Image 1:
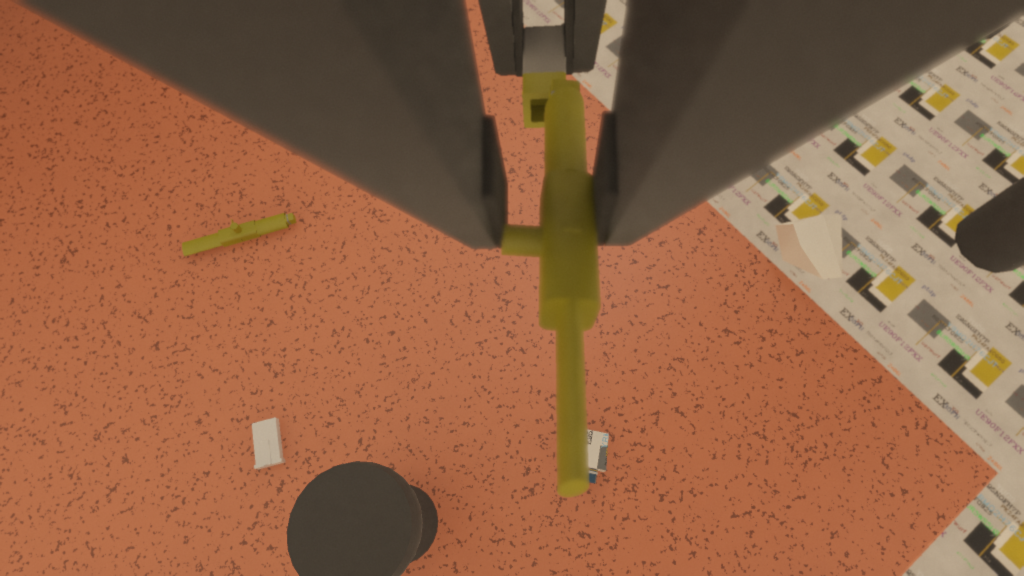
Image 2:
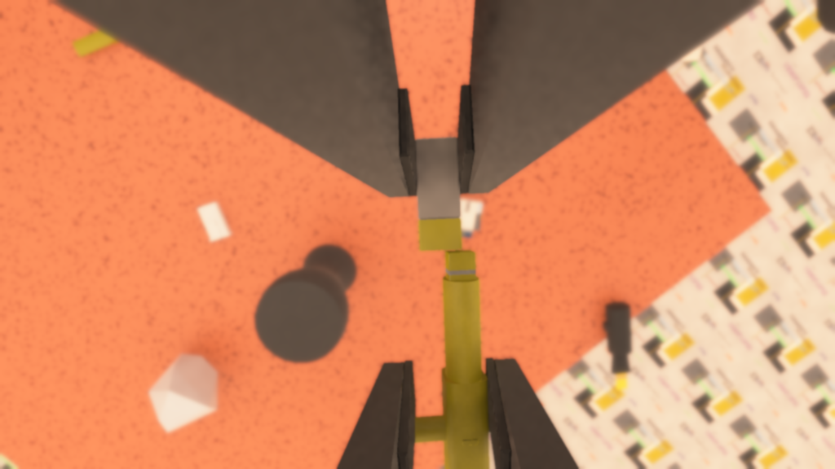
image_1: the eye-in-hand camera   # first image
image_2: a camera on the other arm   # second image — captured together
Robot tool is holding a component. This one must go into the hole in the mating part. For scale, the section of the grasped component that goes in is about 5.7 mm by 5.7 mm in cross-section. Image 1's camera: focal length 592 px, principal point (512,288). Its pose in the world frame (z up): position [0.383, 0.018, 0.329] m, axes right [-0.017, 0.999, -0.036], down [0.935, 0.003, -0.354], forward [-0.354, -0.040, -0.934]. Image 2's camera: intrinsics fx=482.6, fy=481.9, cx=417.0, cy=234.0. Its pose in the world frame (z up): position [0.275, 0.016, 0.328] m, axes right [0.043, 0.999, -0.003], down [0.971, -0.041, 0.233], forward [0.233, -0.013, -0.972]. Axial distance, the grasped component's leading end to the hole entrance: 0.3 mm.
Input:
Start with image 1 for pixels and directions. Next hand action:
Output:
Swing the component's back end 3.6 degrees towards the camera, pivoting on its leading end. Turn it 7.6 degrees counterclockwise, as seen from its back end. Shift the component 4.0 mm left and 5.1 mm away from the camera. Then push it straight in.

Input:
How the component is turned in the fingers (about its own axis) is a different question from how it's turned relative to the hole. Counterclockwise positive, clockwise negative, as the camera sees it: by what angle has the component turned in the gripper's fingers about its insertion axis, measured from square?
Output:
-7.6°

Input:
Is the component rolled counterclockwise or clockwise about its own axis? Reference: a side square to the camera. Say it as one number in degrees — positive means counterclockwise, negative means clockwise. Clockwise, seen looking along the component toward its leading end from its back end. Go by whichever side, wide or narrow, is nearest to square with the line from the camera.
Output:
-9.2
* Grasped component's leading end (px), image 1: (563,90)
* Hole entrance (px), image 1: (544,110)
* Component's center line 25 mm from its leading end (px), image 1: (566,185)
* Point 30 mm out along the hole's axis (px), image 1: (545,218)
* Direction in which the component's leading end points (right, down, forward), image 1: [0.03, -0.86, 0.51]
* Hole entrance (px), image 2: (440,249)
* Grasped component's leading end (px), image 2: (459,251)
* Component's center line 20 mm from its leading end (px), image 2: (462,344)
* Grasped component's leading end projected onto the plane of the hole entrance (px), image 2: (459,249)
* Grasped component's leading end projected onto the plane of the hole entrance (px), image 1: (563,89)

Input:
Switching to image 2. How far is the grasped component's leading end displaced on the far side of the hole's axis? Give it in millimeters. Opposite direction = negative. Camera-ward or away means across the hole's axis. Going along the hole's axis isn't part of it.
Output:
-5.0

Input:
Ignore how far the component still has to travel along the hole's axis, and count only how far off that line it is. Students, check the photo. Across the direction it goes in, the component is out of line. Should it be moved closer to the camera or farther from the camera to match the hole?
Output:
Farther
